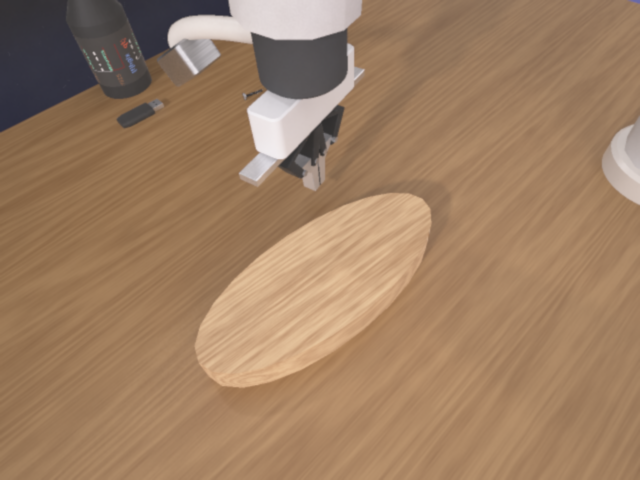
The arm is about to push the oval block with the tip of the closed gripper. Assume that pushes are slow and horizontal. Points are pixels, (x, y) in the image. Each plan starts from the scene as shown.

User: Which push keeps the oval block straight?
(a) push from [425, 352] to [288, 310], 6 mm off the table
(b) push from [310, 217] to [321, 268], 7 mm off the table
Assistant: (b)
